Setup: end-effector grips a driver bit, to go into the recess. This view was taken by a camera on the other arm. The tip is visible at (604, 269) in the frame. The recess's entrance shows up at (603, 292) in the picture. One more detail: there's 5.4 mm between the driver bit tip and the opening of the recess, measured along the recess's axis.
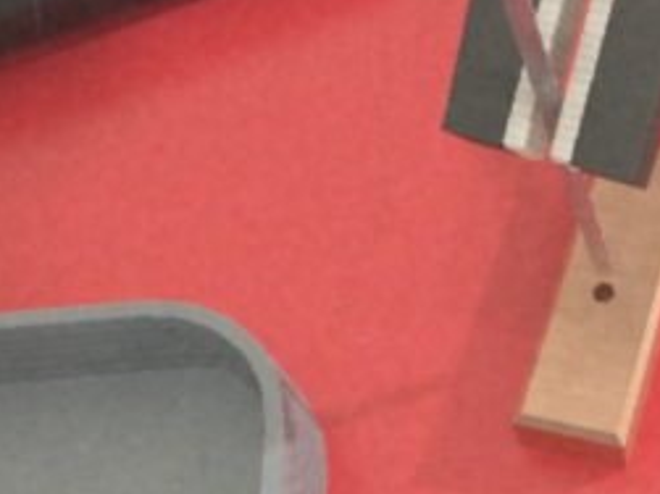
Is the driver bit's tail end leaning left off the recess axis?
Yes
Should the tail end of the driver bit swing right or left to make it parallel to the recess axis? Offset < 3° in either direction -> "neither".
Right
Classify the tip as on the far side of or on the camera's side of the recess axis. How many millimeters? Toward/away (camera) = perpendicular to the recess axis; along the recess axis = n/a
Far side, 0.9 mm
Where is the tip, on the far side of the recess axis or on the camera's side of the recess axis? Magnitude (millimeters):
Far side, 0.9 mm
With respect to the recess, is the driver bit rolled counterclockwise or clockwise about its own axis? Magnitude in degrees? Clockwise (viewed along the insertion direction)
Can't tell exactly from this view: probably between 36° clockwise and 1° clockwise. I'd look again from closer, or from another side.
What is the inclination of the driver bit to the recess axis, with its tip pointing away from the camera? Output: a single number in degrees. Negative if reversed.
-1
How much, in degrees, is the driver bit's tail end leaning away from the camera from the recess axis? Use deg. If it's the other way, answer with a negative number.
1
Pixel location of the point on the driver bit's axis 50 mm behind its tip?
(526, 30)
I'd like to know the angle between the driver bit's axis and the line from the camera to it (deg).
32°
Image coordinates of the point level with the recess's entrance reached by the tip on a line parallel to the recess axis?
(606, 287)
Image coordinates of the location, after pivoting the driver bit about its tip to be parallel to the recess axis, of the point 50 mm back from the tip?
(574, 28)
